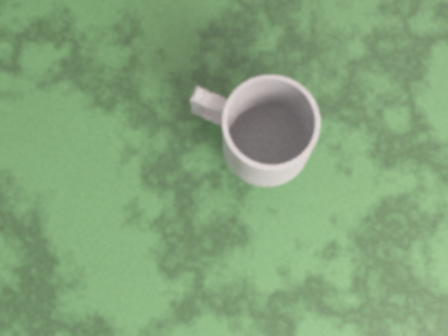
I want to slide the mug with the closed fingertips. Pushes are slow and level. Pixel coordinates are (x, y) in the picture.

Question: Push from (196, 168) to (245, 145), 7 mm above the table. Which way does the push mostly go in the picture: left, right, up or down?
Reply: right

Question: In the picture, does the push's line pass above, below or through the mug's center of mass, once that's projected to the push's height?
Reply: Through it

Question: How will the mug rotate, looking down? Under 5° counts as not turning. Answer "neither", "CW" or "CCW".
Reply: neither
